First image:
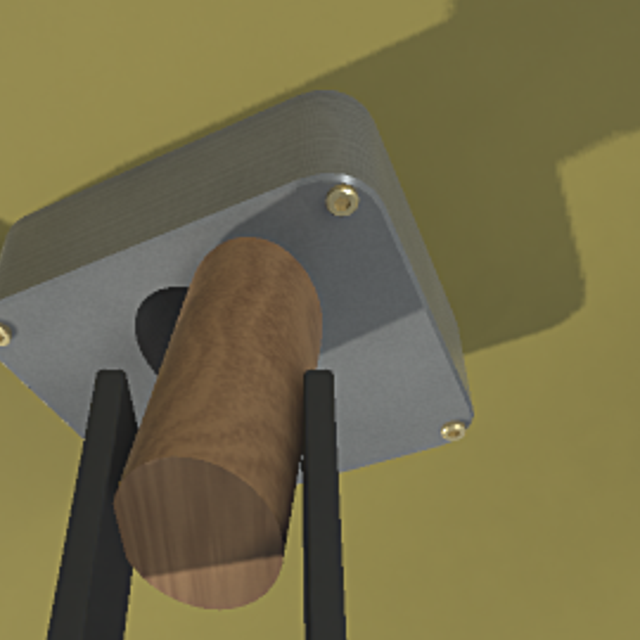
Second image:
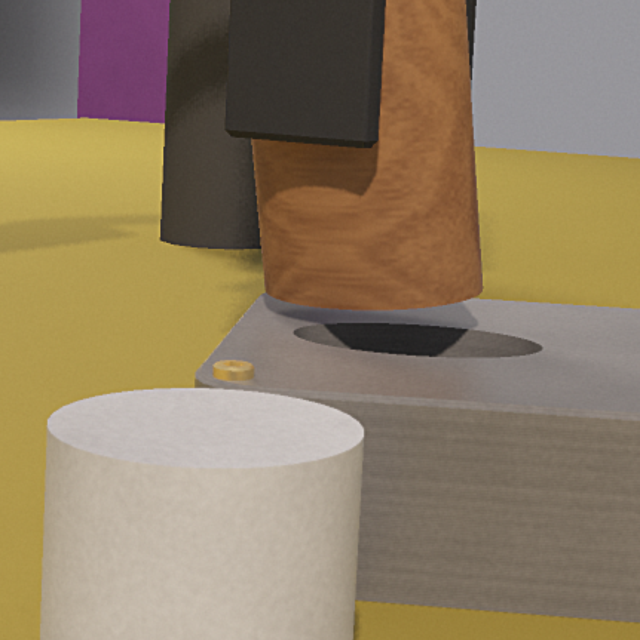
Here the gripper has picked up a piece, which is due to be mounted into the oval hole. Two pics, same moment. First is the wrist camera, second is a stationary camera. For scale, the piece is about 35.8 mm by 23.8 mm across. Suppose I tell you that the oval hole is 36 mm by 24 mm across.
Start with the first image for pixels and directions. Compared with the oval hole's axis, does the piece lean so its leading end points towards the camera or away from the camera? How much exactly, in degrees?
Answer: 2.9 degrees away

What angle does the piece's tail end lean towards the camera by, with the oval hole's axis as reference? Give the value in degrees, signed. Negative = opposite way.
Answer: 2.9

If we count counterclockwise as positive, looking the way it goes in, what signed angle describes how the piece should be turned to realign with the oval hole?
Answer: 25.0°

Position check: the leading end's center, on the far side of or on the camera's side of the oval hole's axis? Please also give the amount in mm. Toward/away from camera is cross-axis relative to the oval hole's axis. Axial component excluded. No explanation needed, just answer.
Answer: 13.4 mm to the camera's side

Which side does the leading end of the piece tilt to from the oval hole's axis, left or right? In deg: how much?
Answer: 8.7 degrees right
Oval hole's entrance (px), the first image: (209,355)
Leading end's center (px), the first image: (254,324)
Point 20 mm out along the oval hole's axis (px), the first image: (203,437)
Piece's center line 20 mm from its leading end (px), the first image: (233,405)
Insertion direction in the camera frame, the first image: [0.00, -0.79, 0.61]
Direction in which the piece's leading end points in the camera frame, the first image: [0.14, -0.74, 0.65]
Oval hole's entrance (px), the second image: (417,339)
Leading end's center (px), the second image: (371,288)
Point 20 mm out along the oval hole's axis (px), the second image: (425,201)
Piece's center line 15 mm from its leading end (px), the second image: (364,192)
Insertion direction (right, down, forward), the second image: [-0.05, 0.99, 0.09]
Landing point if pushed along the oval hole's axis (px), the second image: (369,319)
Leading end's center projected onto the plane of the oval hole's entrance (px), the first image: (255,305)
